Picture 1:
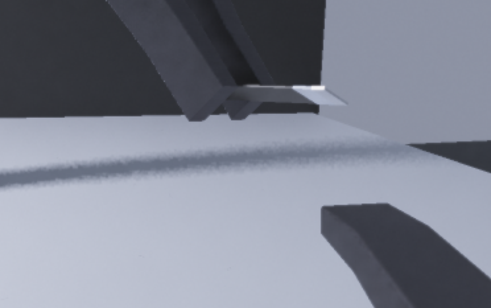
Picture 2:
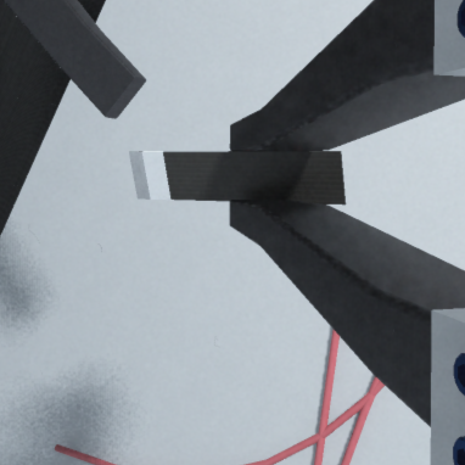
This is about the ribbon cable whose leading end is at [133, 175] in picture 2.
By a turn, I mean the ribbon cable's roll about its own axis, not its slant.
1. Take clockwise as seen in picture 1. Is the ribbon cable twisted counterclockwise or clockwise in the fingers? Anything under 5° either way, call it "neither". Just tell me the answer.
Clockwise
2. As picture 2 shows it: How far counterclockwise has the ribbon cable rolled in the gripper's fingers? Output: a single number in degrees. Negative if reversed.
19
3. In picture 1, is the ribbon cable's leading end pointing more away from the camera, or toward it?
Toward
